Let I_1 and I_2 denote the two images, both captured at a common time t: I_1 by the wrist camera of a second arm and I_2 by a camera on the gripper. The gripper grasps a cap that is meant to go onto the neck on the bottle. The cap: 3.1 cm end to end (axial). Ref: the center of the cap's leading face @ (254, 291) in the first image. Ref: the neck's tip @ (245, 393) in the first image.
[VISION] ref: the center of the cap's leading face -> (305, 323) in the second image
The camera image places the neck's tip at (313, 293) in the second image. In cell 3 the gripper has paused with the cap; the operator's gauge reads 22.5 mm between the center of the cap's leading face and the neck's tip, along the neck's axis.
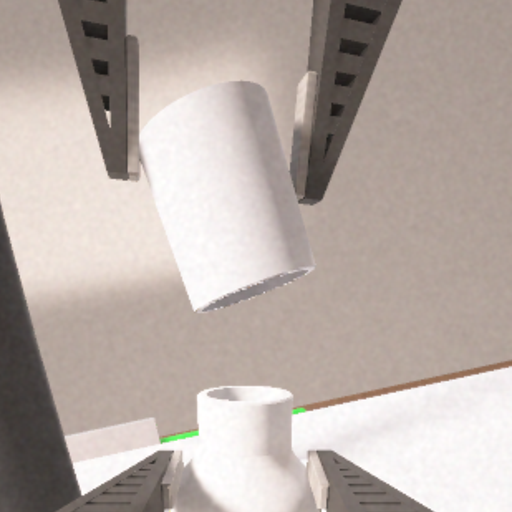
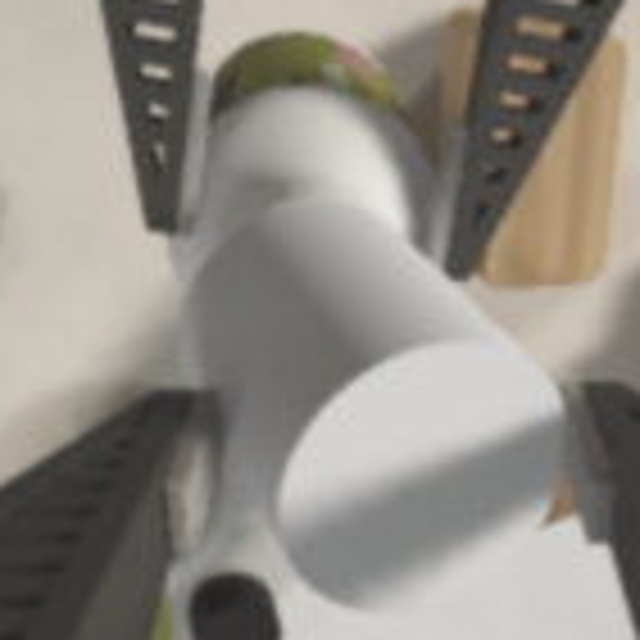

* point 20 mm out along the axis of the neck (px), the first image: (245, 304)
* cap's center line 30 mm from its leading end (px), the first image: (204, 136)
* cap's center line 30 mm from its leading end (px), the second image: (422, 475)
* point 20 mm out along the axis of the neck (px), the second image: (317, 352)
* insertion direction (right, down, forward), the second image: [-0.11, -0.44, 0.89]
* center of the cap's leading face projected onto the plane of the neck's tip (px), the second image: (301, 259)
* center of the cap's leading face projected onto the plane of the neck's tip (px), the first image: (253, 396)
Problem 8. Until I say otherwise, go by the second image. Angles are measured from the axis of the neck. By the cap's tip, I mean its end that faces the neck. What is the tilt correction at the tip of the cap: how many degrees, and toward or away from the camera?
8° away from the camera
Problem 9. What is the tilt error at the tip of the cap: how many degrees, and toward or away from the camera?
8° toward the camera
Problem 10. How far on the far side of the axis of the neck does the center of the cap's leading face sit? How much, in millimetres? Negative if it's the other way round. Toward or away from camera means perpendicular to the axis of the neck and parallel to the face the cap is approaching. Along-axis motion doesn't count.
-4
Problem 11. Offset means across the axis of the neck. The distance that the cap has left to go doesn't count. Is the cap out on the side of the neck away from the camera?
No
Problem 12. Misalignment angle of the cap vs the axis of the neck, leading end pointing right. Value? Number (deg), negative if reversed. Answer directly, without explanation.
-18
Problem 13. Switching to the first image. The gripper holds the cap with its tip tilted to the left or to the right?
The tip is tilted to the right.
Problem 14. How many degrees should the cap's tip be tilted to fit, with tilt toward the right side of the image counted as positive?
-19°
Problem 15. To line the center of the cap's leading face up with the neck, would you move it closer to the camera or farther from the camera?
farther
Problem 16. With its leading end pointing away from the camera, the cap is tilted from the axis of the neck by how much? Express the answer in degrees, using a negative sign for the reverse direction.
-4
